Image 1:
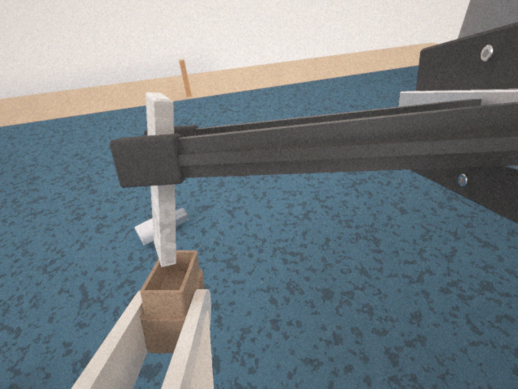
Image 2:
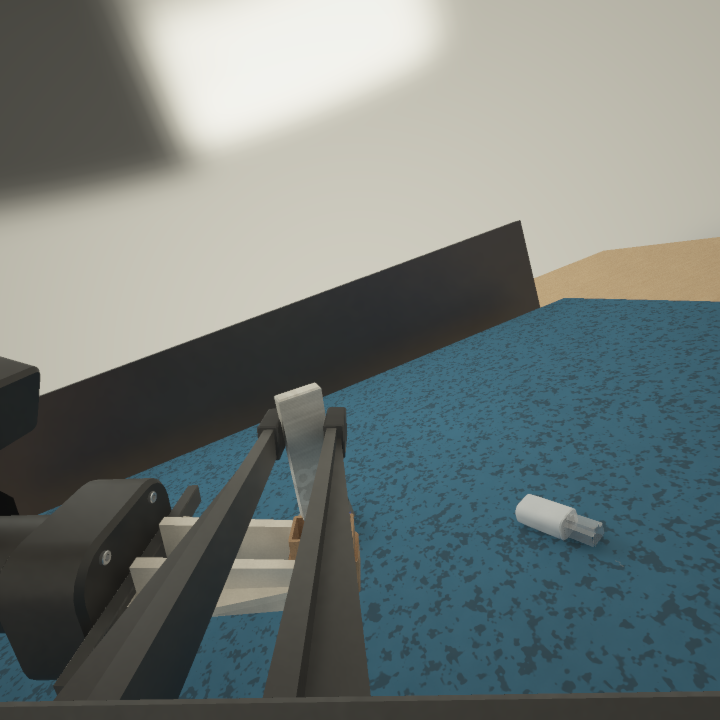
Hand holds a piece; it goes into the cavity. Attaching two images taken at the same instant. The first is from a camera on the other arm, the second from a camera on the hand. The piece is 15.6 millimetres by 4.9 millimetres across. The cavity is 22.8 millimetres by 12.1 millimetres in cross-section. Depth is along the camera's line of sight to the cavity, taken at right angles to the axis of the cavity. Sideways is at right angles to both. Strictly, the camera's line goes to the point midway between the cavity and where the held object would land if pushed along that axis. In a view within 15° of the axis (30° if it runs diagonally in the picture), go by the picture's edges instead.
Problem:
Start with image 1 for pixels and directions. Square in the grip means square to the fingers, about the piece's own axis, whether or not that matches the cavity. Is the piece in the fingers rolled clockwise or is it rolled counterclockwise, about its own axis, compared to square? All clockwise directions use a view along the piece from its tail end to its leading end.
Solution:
Counterclockwise
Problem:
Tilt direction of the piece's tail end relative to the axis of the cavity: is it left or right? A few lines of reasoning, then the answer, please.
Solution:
Leading end at [164, 253]
50 mm back along its center line: [159, 115]
If it were straight, that would be at [143, 113]
The difference has a component of 15.1 px right
At about 3.55 px/mm, that's 15.1 / 3.55 = 4.3 mm
Its tail end leans asin(4.3 / 50) = 5° that way, so its leading end points left
So: Right
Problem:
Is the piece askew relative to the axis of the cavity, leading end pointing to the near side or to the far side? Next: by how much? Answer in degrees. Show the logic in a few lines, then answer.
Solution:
If it were straight, the piece would be seen about 58° from end-on
It's seen about 54° from end-on
Its tail end leans 58 - 54 = 4° to the near side, so its leading end points to the far side
So: Far side, 4°
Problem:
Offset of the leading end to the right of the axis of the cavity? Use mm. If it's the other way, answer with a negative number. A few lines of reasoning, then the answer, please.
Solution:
Leading end at [164, 253], cavity at [171, 269]
Gap along the axis ≈ 7.0 mm
Pushed straight in, it lands at [166, 269]
Its miss has a component of 4.9 px left
Scale that way ≈ 2.81 px/mm
Offset = 4.9 / 2.81 = 1.7 mm
So: -1.7
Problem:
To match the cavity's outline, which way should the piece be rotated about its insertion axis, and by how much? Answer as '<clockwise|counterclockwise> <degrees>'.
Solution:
clockwise 28
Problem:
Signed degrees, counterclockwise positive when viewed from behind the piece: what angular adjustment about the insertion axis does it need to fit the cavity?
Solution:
-28
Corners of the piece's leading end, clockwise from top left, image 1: [155, 244], [165, 242], [174, 264], [163, 266]
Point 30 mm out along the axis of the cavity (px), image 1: [161, 195]
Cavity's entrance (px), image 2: [322, 527]
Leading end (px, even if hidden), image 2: [320, 509]
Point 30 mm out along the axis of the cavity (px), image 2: [314, 463]
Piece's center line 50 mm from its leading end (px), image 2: [300, 404]
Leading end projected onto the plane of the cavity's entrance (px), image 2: [322, 523]
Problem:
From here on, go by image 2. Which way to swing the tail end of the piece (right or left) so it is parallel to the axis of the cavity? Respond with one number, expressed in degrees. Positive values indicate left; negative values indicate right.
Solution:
-3
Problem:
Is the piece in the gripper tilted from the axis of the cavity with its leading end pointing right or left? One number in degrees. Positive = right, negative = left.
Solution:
3
